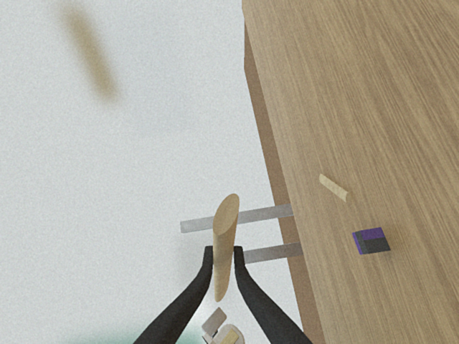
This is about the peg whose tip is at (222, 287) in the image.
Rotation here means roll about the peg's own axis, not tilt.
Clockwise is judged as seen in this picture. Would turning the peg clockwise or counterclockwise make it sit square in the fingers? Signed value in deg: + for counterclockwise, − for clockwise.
21.4
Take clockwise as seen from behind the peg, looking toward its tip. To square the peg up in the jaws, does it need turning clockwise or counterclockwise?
counterclockwise
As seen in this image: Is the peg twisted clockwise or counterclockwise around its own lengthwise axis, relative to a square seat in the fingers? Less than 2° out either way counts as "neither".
clockwise
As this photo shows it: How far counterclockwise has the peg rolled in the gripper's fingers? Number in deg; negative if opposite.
-21.4
